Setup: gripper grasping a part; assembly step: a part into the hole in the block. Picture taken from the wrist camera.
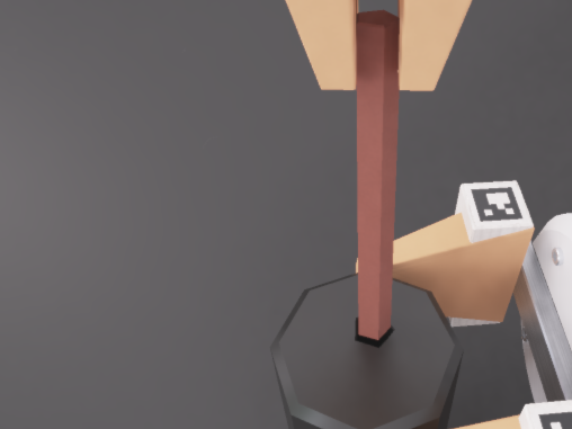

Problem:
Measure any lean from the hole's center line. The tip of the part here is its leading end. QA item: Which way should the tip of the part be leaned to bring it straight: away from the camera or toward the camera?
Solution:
The tip should be leaned 10° away from the camera.
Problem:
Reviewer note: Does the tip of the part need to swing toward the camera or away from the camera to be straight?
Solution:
The tip needs to swing 10° away from the camera.
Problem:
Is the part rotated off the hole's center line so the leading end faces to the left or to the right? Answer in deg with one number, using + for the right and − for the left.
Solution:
0
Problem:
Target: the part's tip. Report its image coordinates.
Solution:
[373, 327]
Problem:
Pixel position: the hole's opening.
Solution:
[373, 329]
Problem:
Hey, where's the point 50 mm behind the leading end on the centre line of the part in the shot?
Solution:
[375, 165]
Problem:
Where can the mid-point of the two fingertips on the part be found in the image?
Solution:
[377, 66]
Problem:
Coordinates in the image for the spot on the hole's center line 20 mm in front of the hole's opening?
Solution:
[373, 284]
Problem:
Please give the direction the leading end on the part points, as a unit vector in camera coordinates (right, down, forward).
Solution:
[0.00, 0.82, 0.58]
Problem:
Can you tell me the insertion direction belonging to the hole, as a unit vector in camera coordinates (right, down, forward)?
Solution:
[0.00, 0.70, 0.71]
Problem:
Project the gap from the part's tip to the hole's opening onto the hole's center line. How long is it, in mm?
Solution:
0.8 mm
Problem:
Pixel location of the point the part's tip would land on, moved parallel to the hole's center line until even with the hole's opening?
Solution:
[373, 329]
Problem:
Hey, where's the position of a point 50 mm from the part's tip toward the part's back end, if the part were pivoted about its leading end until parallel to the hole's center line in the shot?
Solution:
[373, 194]
